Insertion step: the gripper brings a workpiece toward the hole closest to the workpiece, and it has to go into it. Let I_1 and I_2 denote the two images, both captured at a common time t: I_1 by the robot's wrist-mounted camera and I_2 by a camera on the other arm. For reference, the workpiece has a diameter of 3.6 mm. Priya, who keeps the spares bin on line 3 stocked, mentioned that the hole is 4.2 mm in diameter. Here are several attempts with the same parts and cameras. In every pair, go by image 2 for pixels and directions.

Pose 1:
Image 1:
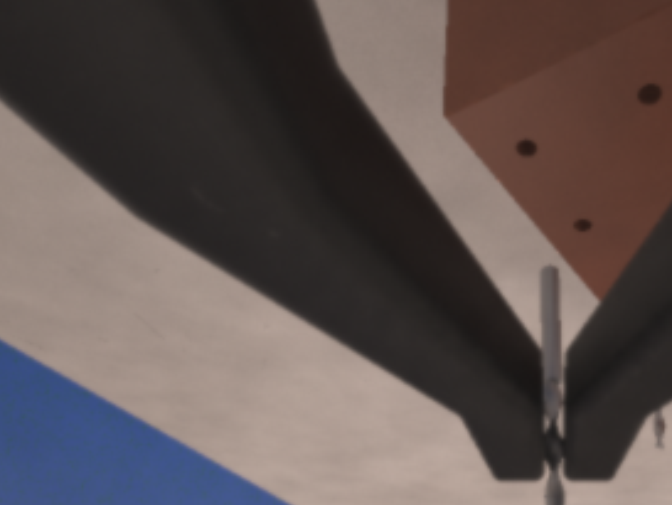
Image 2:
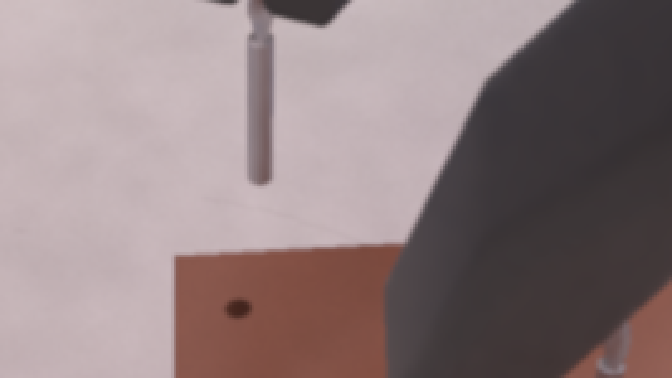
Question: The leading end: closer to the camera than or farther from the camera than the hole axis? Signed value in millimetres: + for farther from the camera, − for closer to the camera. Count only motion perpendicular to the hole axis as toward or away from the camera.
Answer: -2
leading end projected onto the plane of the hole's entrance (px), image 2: (264, 317)

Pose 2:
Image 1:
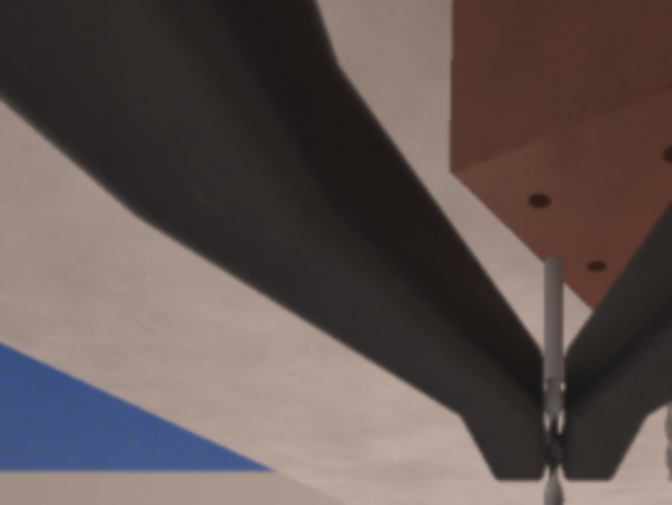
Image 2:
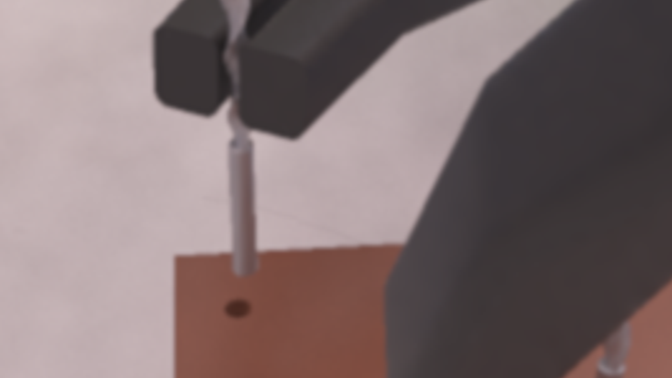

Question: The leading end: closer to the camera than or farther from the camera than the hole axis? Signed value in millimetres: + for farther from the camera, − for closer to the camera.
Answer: -3
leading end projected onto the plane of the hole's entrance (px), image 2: (247, 321)

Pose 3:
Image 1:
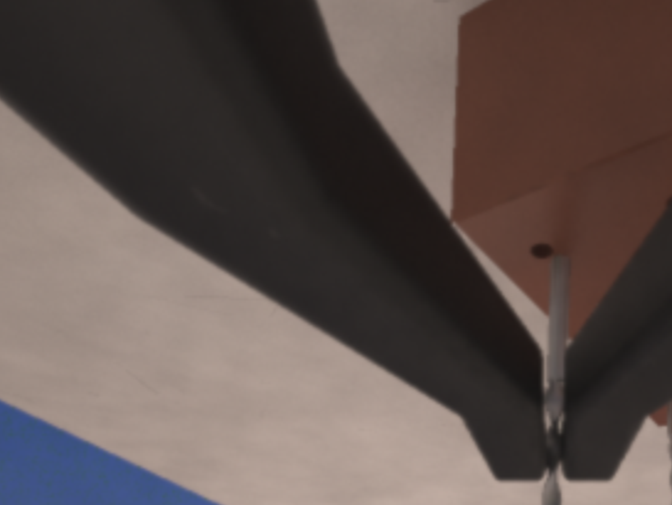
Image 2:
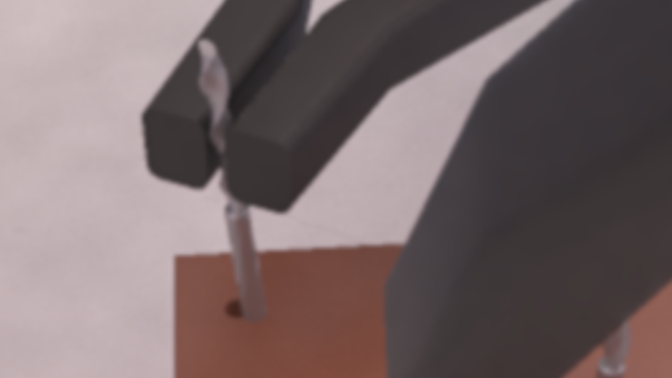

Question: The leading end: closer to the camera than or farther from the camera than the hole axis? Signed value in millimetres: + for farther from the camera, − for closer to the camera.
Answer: -2
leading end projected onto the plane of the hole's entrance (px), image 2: (255, 319)

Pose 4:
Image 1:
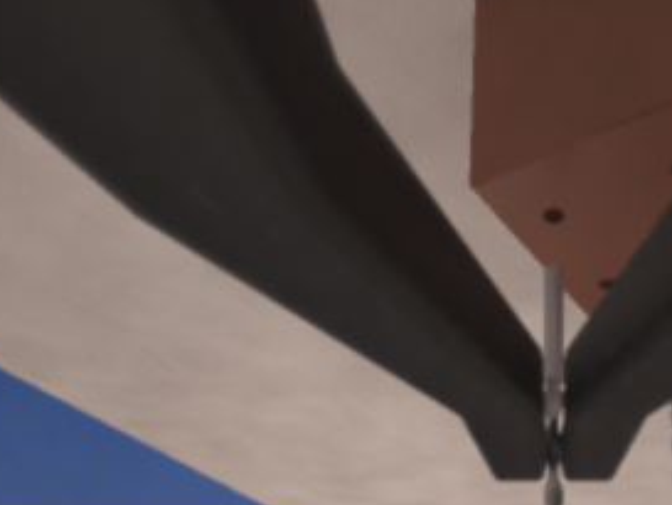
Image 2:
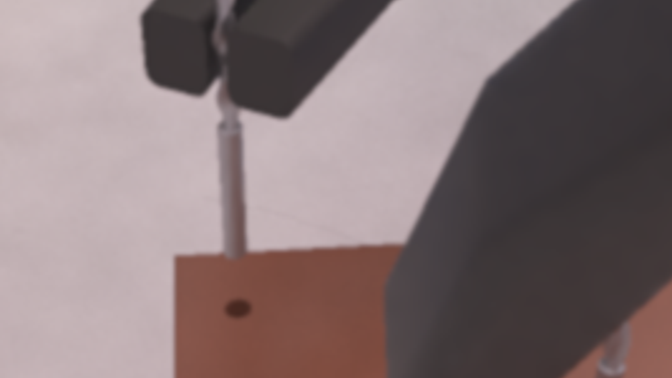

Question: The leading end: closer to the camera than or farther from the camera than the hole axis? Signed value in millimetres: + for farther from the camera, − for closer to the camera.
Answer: 0
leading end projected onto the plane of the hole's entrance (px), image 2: (238, 308)

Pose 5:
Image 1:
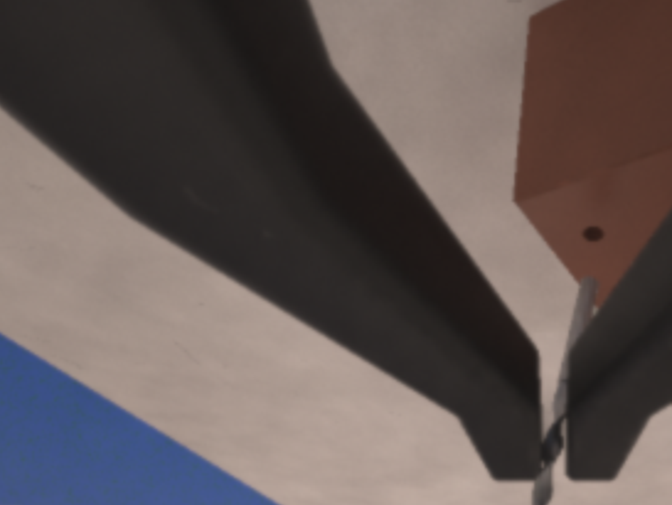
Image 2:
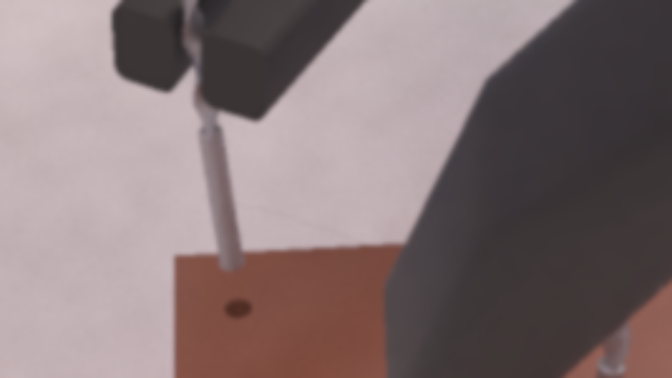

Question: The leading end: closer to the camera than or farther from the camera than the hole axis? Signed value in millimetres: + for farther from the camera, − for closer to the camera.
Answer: -1
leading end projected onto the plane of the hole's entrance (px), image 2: (234, 312)

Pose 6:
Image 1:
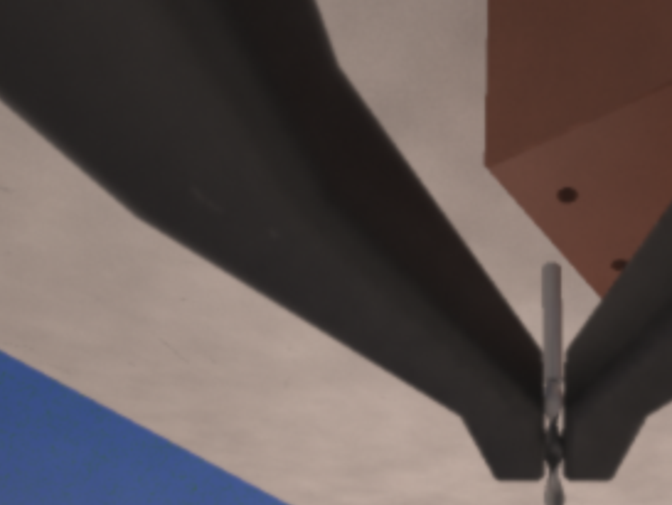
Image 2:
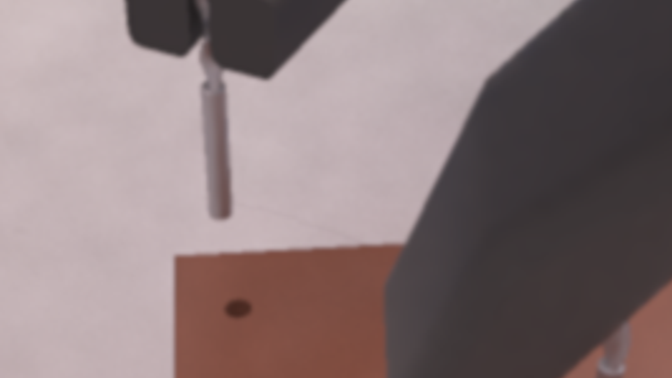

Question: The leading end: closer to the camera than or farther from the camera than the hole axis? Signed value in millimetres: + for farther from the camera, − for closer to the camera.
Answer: 3
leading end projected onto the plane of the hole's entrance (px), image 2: (225, 296)
